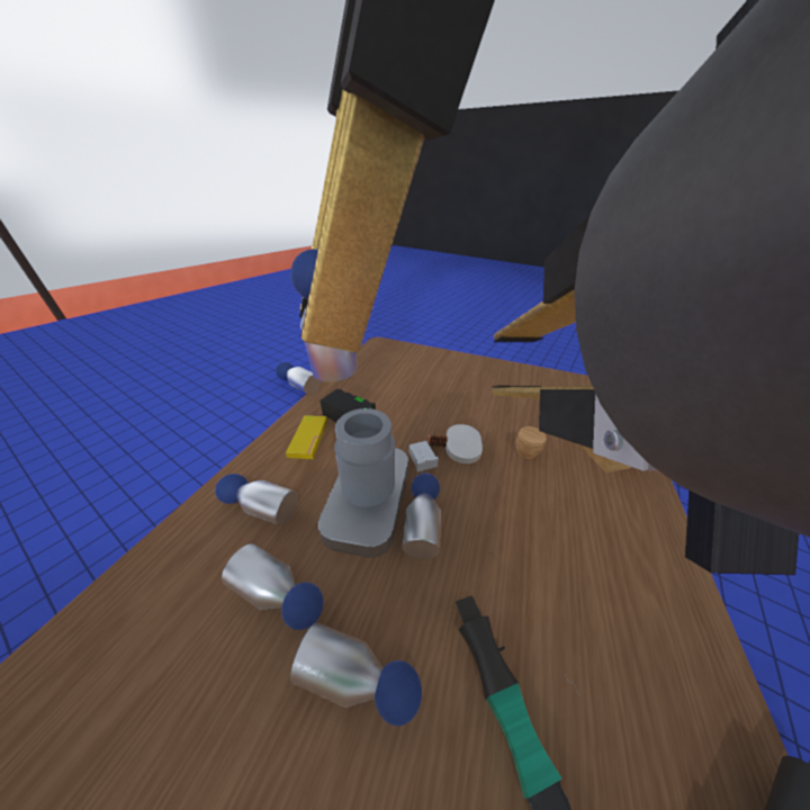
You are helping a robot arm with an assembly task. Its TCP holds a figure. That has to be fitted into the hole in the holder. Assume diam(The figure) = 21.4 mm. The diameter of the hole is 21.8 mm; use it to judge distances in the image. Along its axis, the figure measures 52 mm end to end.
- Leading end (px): (335, 370)
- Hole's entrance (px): (363, 425)
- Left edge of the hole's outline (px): (344, 427)
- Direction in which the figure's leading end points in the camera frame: [0.03, 0.79, 0.62]

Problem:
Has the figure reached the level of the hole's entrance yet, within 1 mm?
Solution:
No
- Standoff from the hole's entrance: 37 mm
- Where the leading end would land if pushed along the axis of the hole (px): (343, 428)

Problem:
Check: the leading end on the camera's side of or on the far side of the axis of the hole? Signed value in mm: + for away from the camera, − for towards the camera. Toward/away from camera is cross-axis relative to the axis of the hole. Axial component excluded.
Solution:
-1

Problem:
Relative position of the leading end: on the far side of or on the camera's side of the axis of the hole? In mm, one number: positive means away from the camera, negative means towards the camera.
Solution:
-1

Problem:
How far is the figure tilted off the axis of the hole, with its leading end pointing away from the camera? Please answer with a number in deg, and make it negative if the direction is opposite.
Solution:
0.8

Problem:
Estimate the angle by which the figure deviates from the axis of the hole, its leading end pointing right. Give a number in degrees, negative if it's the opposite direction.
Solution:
3.1
